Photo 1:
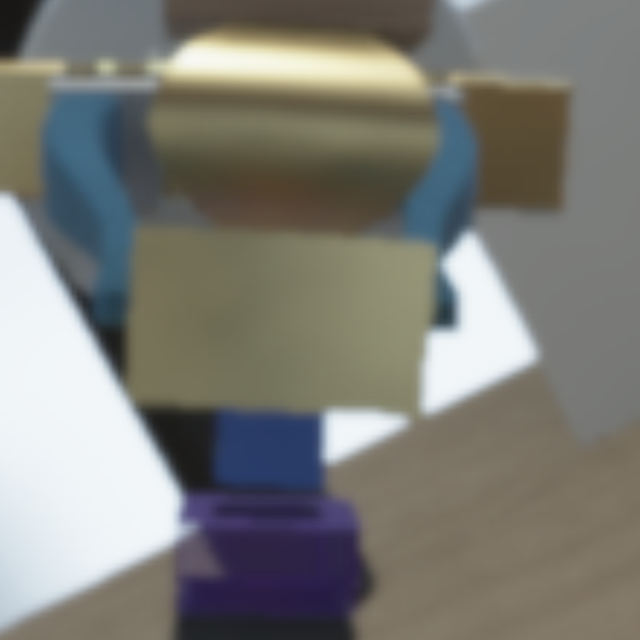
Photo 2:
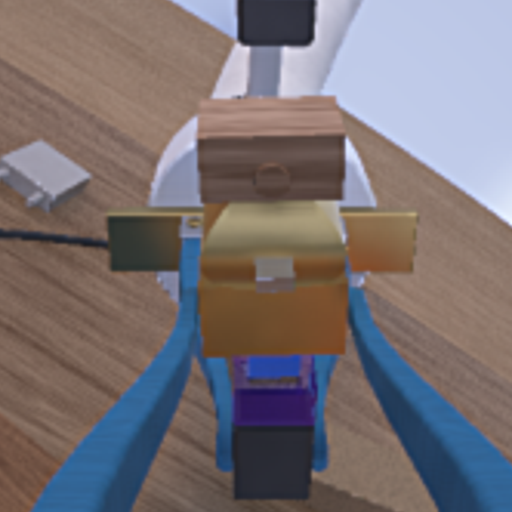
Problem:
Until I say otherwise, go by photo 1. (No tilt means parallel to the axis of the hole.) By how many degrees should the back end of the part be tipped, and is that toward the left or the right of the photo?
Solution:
2°, toward the left.
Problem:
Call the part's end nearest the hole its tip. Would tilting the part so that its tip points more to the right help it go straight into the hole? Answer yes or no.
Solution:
yes
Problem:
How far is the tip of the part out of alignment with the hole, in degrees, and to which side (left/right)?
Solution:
2 degrees, left
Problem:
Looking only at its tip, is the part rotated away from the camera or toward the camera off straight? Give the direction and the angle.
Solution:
Toward the camera, 3°
